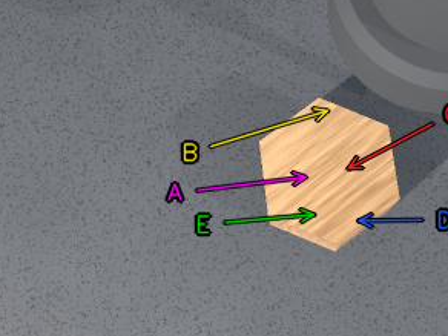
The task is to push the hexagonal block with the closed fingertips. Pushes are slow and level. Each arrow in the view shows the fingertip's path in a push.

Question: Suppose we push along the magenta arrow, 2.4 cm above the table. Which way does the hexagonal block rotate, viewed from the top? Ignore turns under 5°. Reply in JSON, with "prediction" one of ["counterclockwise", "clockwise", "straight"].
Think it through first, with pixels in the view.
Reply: The push goes from [197, 190] to [305, 177].
In the view, it goes mostly right.
The center of mass is at [327, 176].
The push's line passes through the center of mass.
Pushing right, through the center of mass, slides it with almost no turn.
Answer: {"prediction": "straight"}
